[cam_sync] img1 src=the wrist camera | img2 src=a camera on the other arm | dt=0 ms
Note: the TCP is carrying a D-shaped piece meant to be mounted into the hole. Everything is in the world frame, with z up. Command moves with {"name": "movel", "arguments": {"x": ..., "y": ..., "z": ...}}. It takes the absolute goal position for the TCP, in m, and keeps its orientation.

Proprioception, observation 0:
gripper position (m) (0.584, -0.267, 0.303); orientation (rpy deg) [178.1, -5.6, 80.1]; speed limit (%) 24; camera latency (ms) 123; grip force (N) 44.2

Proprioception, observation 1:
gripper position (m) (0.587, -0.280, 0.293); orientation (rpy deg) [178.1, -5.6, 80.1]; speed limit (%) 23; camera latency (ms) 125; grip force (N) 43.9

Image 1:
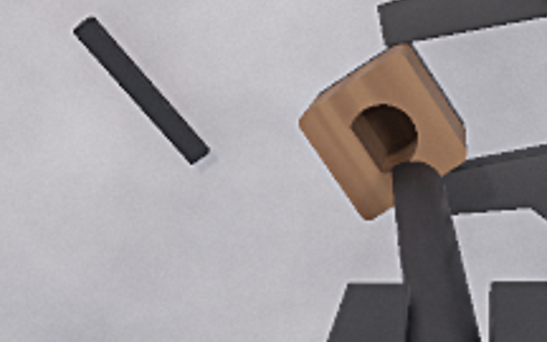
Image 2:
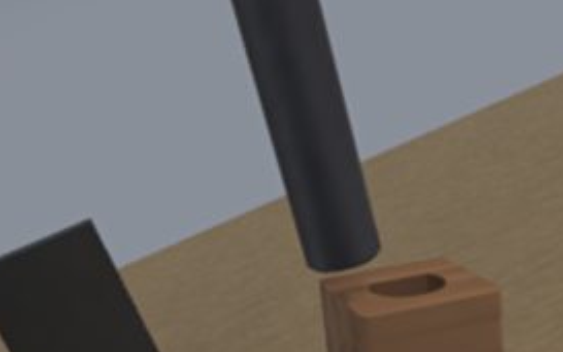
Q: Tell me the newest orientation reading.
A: [178.1, -5.6, 80.1]
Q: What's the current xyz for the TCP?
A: (0.587, -0.280, 0.293)
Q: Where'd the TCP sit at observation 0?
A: (0.584, -0.267, 0.303)
